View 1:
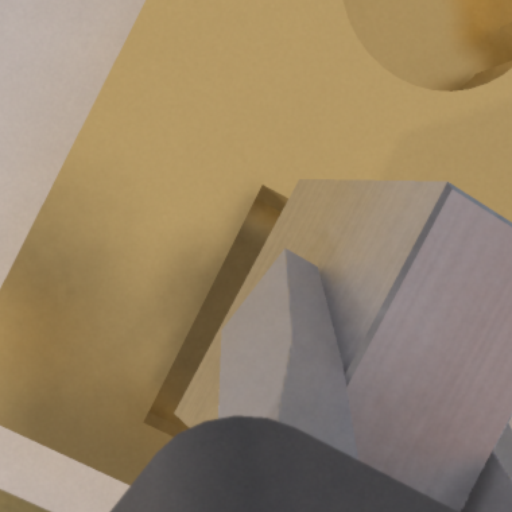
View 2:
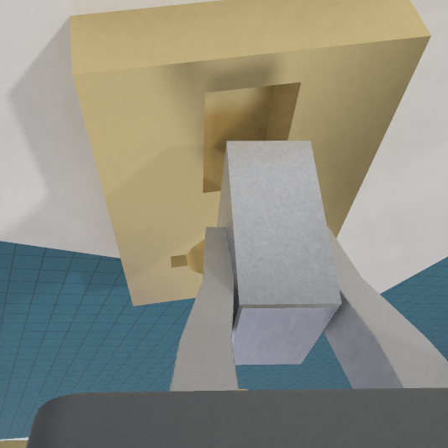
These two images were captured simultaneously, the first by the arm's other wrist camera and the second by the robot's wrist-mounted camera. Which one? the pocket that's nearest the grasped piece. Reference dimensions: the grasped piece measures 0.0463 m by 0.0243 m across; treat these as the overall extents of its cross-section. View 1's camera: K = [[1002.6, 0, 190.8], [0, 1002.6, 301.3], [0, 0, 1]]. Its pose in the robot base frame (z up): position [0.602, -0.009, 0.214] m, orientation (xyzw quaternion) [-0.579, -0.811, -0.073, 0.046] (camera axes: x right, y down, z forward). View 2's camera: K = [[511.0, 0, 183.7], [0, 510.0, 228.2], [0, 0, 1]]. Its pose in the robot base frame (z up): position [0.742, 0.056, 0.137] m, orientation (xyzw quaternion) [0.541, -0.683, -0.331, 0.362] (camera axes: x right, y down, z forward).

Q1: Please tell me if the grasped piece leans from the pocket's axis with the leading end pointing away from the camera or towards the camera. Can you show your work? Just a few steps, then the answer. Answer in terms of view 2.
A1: Leading end at [258, 186]
50 mm back along its center line: [274, 332]
If it were straight, that would be at [296, 330]
The difference has a component of 2.1 px towards the camera
At about 1.15 px/mm, that's 2.1 / 1.15 = 1.8 mm
Its rear end leans asin(1.8 / 50) = 2° that way, so its leading end points away from the camera
Answer: away
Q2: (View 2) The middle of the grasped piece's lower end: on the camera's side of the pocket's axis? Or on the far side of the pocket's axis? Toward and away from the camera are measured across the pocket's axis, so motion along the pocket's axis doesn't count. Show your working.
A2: View 2: leading end at [258, 186], pocket at [246, 144]
View 1: leading end at [292, 326], pocket at [268, 336]
Let g be the gap along the axis, d the offset away from view 2's camera, and s the offset to the right in view 2
s ≈ 0.2 mm
In view 2 it looks 14.3 mm out along the axis: 0.78 g + 0.63 d = 14.3
In view 1 it looks -3.2 mm across the axis (down is positive): -0.98 d + 0.18 s = -3.2
Solving: g = 15.7 mm, d = 3.3 mm
Answer: far side
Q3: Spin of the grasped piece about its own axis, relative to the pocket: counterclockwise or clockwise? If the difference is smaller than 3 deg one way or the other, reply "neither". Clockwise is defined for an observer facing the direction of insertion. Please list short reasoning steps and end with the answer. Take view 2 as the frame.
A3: Across its leading end, its midline runs from [223, 186] to [292, 186]
Matched to the pocket, that would run from [223, 187] to [293, 185]
So it's rolled about 2° clockwise
Answer: neither
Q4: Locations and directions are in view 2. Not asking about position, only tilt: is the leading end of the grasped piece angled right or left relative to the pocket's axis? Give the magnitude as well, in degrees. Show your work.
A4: Leading end at [258, 186]
50 mm back along its center line: [274, 332]
If it were straight, that would be at [296, 330]
The difference has a component of 21.4 px left
At about 3.65 px/mm, that's 21.4 / 3.65 = 5.9 mm
Its rear end leans asin(5.9 / 50) = 7° that way, so its leading end points right
Answer: 7 deg right
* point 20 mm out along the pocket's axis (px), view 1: [295, 347]
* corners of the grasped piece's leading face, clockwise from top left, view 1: [299, 184], [401, 246], [285, 464], [178, 410]
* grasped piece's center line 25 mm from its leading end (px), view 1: [350, 350]
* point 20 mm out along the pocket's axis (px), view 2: [258, 191]
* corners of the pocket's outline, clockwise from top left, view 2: [205, 92], [301, 82], [277, 183], [202, 193]
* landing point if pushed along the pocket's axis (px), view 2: [248, 150]
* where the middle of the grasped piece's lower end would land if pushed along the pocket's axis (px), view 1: [271, 319]
